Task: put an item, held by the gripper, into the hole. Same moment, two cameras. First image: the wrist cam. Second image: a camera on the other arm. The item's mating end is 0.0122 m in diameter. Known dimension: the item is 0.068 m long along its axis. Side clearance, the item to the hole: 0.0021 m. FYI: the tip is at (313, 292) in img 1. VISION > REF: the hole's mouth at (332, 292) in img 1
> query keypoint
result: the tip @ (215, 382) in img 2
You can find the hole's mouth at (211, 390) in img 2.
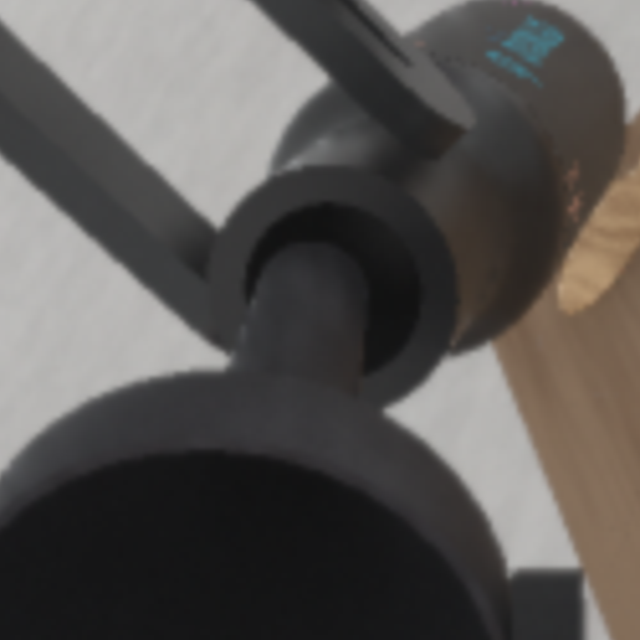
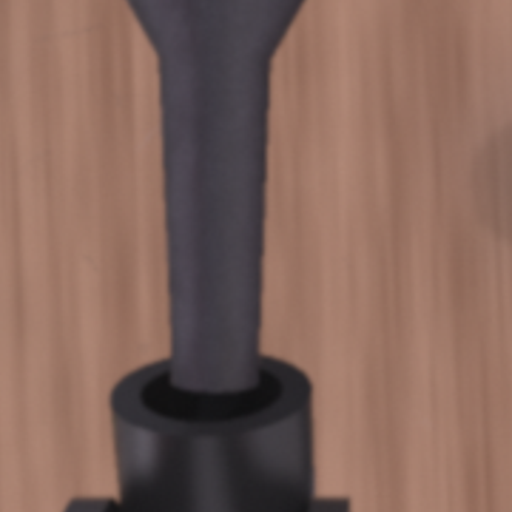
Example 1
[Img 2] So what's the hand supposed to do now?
Swing the item's back end 3° left and 12° closer to the camera, pivoting on its tip. Then slide it straight in.
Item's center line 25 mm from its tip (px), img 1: (285, 412)
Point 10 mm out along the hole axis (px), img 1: (306, 318)
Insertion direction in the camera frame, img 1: [0.15, -0.23, 0.96]
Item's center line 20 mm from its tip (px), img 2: (215, 205)
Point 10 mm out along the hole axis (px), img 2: (206, 310)
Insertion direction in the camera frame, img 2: [0.00, 0.91, 0.41]
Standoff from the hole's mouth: 2 mm
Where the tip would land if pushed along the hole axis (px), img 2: (216, 395)
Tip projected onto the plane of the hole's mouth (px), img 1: (317, 288)
